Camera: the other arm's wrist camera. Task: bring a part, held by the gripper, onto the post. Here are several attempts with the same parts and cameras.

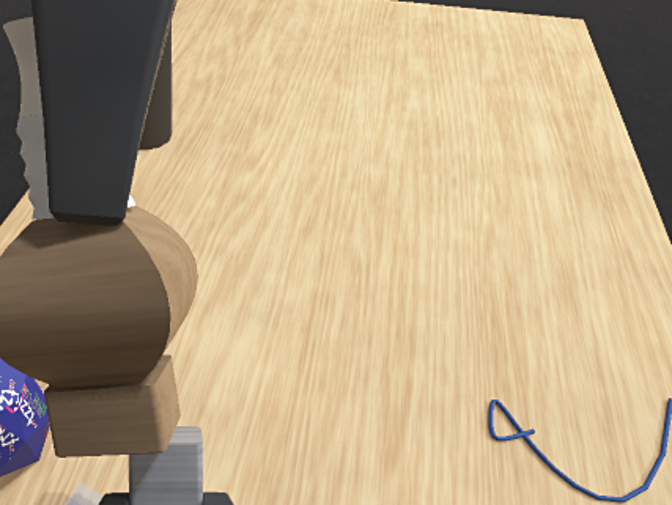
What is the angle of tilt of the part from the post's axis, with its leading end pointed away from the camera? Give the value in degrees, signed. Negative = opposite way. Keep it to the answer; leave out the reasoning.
3
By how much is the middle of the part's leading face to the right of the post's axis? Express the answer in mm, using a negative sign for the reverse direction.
-6.4
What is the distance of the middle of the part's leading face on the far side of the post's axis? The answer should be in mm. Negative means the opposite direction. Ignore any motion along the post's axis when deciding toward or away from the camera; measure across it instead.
-3.7
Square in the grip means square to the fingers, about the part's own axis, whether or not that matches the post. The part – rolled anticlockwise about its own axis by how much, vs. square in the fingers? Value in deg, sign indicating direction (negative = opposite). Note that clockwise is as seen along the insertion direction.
-16
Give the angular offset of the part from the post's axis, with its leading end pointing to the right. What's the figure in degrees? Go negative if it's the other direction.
8

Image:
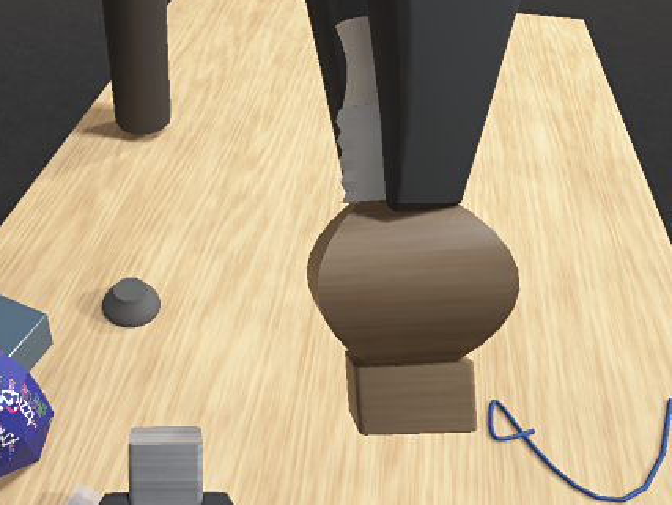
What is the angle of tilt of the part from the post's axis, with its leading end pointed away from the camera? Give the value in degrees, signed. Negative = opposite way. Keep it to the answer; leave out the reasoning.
-2
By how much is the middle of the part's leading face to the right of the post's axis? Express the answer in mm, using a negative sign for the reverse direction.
34.5
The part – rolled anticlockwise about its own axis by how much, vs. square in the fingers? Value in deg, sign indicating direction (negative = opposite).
-15
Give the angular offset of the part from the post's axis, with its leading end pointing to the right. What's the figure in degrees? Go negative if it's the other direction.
5

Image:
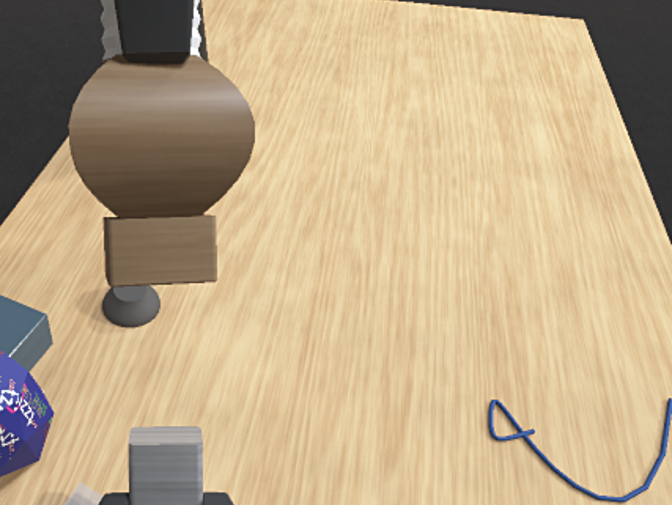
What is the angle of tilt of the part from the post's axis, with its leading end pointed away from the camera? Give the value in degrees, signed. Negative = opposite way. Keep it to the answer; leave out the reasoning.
-1
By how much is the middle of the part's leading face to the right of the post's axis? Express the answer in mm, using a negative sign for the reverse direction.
-0.7
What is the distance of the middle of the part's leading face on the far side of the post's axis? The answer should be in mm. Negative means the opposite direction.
3.3
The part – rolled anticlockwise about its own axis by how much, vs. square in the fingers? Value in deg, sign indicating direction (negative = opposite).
8
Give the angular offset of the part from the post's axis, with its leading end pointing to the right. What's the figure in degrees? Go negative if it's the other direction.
1

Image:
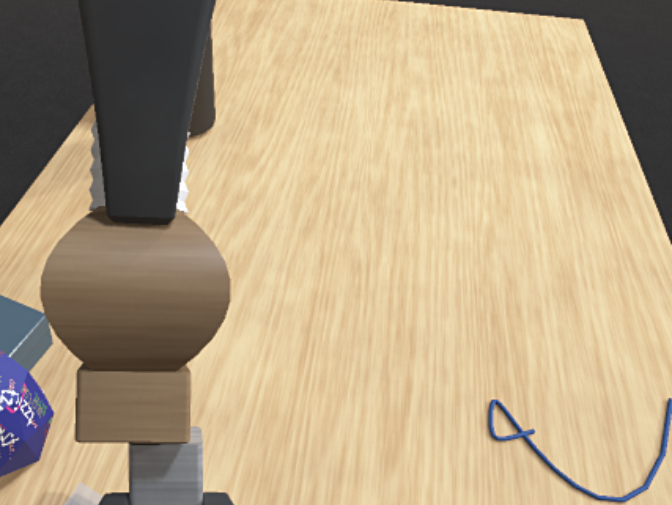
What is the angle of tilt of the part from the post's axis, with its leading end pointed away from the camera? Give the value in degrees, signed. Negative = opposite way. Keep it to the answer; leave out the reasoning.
-9
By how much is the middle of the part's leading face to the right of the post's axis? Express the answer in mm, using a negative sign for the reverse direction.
-4.7
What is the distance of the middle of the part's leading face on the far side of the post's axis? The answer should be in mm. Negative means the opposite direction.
-2.4
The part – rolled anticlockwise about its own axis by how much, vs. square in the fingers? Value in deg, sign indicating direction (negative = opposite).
3
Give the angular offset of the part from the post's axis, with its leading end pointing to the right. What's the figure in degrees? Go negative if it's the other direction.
-2

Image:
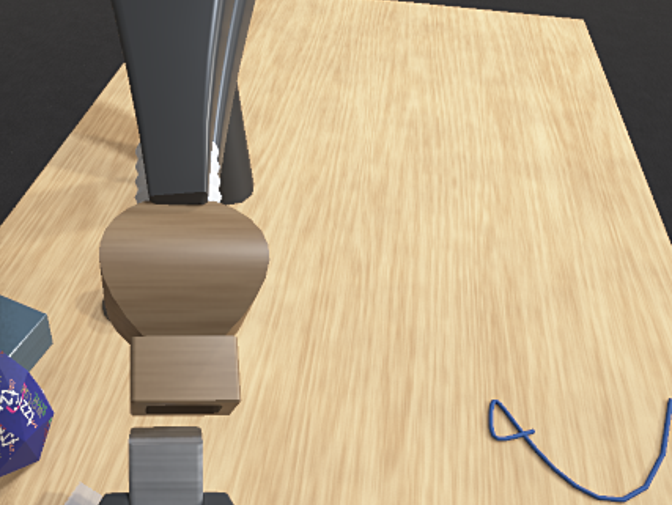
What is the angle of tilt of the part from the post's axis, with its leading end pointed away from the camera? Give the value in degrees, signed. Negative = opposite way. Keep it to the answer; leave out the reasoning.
-29
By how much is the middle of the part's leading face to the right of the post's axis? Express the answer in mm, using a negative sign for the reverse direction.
2.6
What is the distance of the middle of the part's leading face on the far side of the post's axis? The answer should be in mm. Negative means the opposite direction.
-0.1
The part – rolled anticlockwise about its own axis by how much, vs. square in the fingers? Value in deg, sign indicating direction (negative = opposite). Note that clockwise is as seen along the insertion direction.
11
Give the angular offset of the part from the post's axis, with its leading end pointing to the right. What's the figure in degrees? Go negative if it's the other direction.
1

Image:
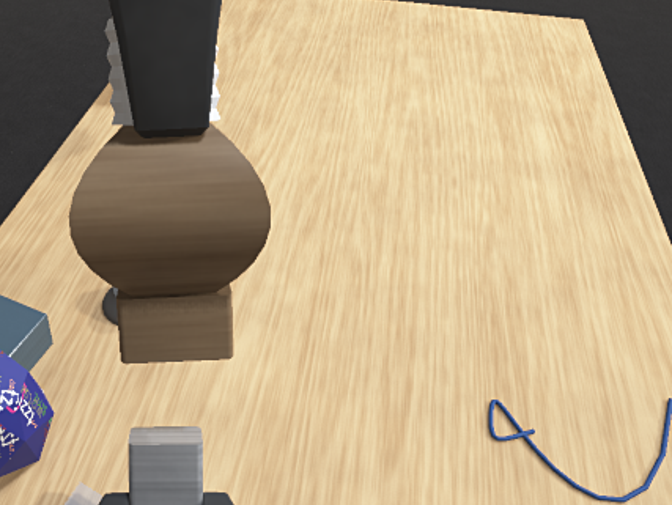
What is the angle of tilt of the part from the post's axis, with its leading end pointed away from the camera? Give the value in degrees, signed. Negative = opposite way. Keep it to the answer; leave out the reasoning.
9
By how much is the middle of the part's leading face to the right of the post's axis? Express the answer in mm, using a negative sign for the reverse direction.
1.7
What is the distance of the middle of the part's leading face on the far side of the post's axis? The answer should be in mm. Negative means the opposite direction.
0.0
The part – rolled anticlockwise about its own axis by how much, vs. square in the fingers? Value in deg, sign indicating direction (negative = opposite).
0
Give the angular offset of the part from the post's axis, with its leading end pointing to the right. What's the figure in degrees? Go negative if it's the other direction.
2

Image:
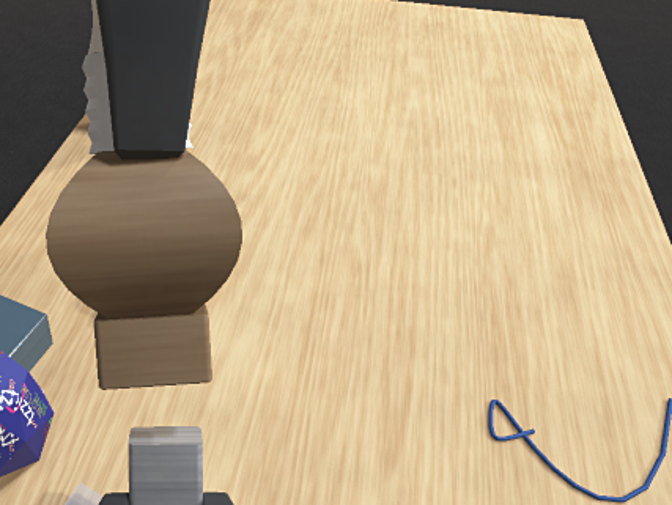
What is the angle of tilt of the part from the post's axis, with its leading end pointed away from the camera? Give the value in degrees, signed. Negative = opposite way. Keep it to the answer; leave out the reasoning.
0
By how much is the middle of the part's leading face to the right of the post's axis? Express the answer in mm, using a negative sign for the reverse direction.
-1.3
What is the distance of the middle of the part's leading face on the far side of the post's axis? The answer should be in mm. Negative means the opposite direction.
-1.1
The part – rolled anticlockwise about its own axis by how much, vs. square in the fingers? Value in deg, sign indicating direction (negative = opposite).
-4
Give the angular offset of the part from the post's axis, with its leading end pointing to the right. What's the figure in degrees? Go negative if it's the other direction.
3

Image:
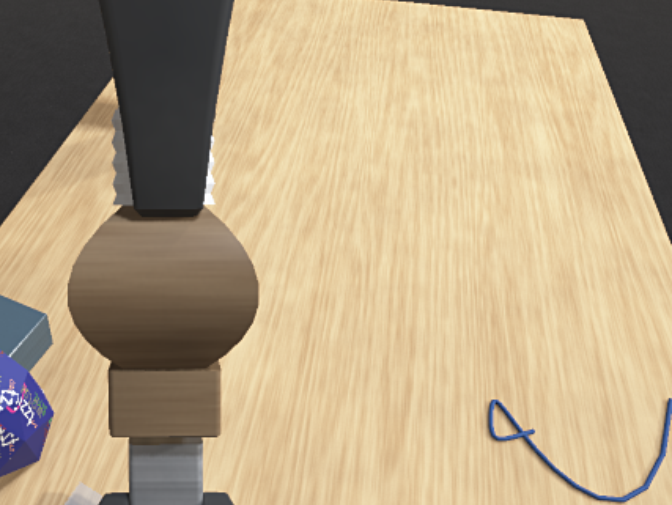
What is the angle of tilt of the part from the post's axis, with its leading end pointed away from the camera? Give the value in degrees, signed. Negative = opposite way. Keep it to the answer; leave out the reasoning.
0
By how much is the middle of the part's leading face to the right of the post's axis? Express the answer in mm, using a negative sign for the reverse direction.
0.0
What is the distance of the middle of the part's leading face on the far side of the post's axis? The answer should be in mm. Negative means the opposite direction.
0.0
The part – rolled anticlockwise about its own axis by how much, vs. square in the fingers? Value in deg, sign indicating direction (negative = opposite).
0
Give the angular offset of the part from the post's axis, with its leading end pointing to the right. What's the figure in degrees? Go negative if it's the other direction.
0
